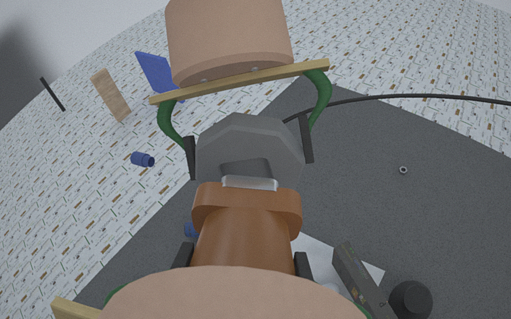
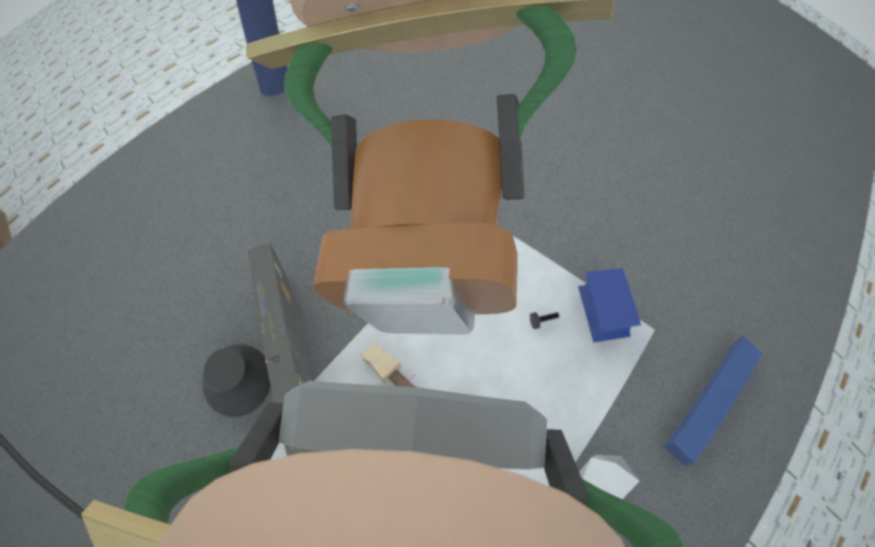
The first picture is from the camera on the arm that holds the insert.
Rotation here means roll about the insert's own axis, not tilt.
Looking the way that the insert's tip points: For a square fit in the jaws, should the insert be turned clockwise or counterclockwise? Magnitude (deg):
0 degrees
